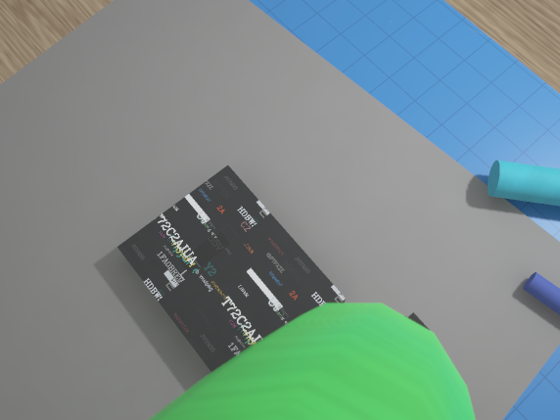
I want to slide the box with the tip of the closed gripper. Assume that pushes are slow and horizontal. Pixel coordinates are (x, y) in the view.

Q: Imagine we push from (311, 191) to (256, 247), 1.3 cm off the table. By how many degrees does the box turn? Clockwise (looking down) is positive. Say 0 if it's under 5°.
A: 0
